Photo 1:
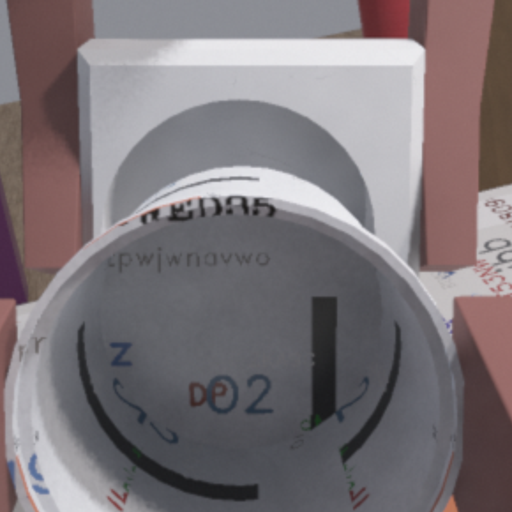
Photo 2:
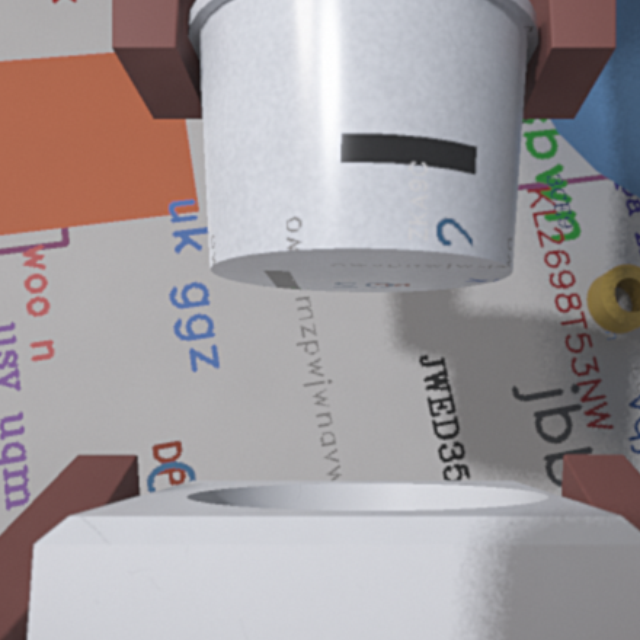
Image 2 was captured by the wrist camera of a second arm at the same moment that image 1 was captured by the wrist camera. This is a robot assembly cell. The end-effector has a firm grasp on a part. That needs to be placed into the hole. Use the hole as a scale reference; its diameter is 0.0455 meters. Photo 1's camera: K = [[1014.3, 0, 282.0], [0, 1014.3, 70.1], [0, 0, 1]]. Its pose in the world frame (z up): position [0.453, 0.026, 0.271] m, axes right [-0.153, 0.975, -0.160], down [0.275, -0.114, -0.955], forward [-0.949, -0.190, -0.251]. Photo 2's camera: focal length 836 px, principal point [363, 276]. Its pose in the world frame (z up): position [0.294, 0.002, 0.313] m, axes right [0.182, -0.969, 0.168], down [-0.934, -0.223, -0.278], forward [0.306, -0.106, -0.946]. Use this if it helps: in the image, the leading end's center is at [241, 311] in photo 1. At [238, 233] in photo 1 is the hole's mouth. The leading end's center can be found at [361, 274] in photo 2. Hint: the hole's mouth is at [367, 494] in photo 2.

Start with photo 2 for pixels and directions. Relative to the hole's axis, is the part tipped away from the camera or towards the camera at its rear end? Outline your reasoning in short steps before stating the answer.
If it were straight, the part would be seen about 101° from end-on
It's seen about 98° from end-on
Its rear end leans 101 - 98 = 3° towards the camera, so its leading end points away from the camera
=> Towards

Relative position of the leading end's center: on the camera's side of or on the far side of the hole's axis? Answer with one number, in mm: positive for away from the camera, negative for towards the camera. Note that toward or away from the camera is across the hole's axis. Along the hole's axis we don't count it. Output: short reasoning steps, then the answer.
Photo 2: leading end at [361, 274], hole at [367, 494]
Photo 1: leading end at [241, 311], hole at [238, 233]
Let g be the gap along the axis, d the offset away from photo 2's camera, and s the offset to the right in photo 2
s ≈ -0.8 mm
In photo 2 it looks 29.2 mm out along the axis: 1.0 g + 0.07 d = 29.2
In photo 1 it looks 10.6 mm out along the axis: 0.31 g + 0.95 d + 0.04 s = 10.6
Solving: g = 29.1 mm, d = 1.7 mm
=> 1.7

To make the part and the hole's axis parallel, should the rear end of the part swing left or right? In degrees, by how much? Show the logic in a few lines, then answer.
Leading end at [361, 274]
30 mm back along its center line: [363, 64]
If it were straight, that would be at [361, 68]
The difference has a component of 1.6 px right
At about 7.0 px/mm, that's 1.6 / 7.0 = 0.2 mm
Its rear end leans asin(0.2 / 30) = 0° that way
=> 0°

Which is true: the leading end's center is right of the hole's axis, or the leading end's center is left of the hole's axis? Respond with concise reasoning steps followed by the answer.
Leading end at [361, 274], hole at [367, 494]
Gap along the axis ≈ 29.1 mm
Pushed straight in, it lands at [361, 493]
Its miss has a component of 5.8 px left
Scale that way ≈ 7.72 px/mm
Offset = 5.8 / 7.72 = 0.8 mm
=> Left
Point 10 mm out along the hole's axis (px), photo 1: [238, 253]
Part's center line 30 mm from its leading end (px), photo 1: [236, 406]
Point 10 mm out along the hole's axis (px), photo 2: [367, 415]
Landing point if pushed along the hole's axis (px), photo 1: [243, 244]

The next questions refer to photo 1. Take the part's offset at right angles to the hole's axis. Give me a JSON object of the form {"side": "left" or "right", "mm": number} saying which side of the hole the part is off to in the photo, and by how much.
{"side": "right", "mm": 0.8}

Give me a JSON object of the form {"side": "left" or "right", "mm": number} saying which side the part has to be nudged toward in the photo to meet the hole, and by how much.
{"side": "left", "mm": 0.8}
